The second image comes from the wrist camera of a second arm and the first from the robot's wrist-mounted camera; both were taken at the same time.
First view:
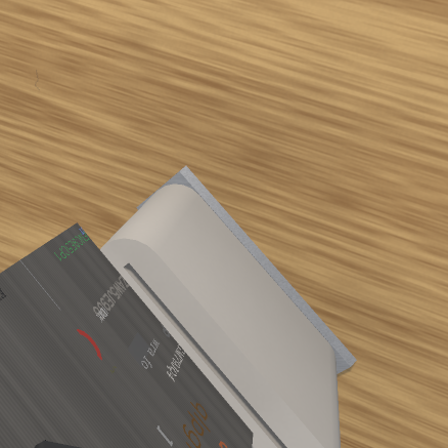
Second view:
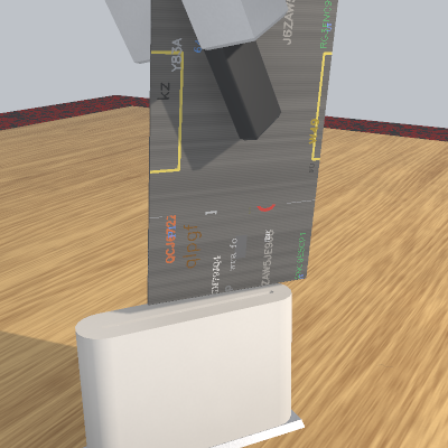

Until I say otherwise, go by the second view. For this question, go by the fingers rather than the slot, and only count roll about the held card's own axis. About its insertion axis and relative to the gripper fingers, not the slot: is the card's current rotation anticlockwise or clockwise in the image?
clockwise
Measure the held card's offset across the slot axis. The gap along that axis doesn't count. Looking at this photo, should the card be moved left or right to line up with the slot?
It should be moved left.
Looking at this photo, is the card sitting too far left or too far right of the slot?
It's sitting too far right.
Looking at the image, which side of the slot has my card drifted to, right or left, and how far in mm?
Right, 11.8 mm
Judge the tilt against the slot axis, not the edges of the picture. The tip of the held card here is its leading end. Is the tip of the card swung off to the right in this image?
No.
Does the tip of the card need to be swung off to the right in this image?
Yes.
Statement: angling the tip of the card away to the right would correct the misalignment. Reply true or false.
true
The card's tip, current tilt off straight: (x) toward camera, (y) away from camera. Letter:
y
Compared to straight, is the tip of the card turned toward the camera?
No
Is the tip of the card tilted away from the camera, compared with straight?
Yes
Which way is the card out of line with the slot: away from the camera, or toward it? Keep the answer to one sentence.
It is out of line away from the camera.
